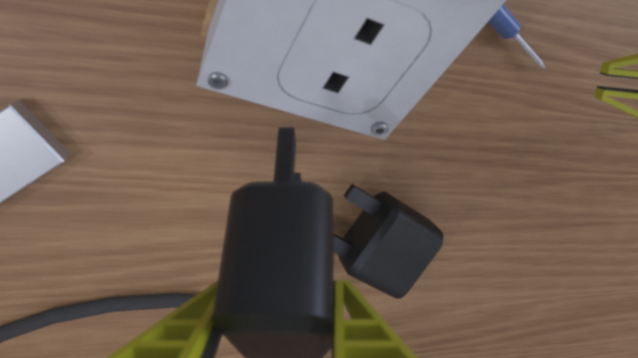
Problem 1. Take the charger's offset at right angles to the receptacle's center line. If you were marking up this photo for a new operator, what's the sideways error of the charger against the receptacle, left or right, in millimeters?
Left, 18.3 mm
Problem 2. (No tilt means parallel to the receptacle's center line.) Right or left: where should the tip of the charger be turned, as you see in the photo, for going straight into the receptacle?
left
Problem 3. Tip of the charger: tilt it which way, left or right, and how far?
3° to the left
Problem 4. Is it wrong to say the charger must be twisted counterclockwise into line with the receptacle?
Yes
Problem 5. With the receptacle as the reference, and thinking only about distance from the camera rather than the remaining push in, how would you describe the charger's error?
Further from the camera than the target
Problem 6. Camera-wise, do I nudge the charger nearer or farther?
nearer
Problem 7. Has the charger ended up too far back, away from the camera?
Yes
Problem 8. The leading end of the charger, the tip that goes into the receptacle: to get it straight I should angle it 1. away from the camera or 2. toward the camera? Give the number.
1
